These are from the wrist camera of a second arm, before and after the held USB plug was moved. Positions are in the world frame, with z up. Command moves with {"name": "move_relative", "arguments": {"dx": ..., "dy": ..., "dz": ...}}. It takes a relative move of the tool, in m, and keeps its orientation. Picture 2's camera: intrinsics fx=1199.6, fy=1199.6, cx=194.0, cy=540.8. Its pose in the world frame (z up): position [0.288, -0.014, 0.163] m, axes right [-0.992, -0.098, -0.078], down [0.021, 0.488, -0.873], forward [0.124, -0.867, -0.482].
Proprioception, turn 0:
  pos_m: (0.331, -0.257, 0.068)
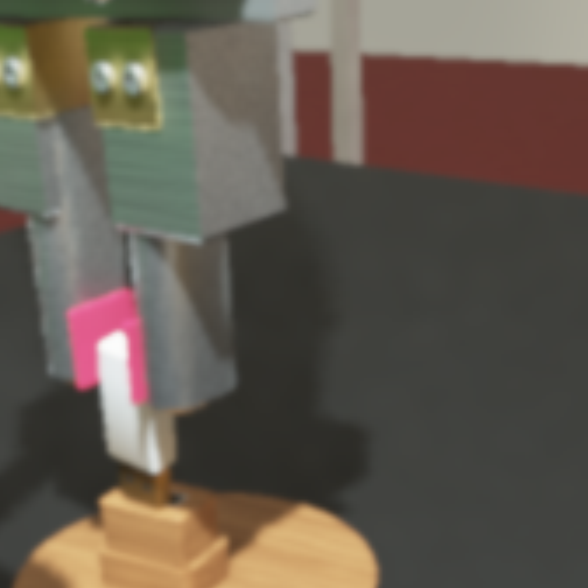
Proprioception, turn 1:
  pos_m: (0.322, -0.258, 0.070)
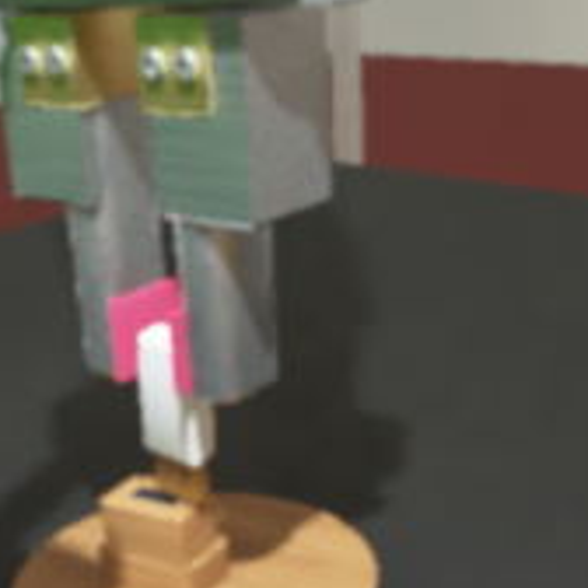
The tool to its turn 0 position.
{"name": "move_relative", "arguments": {"dx": 0.009, "dy": 0.001, "dz": -0.002}}
